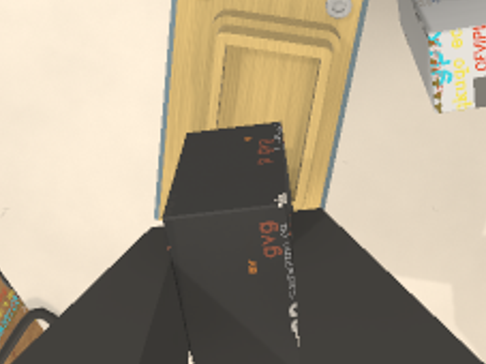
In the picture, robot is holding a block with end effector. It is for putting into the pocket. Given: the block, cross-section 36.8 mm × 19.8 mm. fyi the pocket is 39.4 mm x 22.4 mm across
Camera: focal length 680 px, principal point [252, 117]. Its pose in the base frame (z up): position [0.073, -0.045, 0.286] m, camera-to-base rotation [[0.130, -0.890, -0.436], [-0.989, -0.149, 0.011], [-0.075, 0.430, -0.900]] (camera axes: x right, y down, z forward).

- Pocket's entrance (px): [262, 126]
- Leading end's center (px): [246, 205]
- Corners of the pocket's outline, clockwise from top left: [225, 44], [321, 58], [294, 201], [208, 188]
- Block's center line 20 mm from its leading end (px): [243, 255]
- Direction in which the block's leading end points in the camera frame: [0.02, -0.35, 0.94]
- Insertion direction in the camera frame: [0.07, -0.43, 0.90]
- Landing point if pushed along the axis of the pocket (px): [254, 151]
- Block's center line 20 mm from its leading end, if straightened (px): [237, 263]
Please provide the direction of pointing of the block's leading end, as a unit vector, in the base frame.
[-0.09, 0.05, -0.99]
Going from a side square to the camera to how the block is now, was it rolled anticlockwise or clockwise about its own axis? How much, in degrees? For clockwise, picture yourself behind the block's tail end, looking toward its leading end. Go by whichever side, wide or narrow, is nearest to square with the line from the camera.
11 degrees anticlockwise
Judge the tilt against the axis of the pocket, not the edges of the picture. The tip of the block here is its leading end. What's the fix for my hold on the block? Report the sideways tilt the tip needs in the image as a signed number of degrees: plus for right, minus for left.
3°
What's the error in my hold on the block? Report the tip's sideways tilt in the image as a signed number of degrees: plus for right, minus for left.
-3°
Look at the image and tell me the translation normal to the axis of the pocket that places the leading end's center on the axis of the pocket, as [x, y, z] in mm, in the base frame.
[7.0, -0.9, 0.0]
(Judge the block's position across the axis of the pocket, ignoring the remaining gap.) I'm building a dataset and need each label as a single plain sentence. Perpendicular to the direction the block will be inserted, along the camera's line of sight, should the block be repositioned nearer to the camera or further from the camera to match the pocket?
It should be repositioned nearer to the camera.
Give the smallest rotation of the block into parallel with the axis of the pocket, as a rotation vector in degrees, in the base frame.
[-3, -5, 0]
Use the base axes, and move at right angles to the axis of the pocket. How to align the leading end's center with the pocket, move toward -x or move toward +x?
+x
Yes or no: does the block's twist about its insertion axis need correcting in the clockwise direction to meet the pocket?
Yes
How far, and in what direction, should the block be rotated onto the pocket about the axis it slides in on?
16 degrees clockwise
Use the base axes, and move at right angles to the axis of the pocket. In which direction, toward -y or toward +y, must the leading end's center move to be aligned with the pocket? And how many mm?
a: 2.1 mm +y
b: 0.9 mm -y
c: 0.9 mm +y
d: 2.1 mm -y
b
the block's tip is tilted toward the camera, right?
no
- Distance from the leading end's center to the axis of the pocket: 7.1 mm
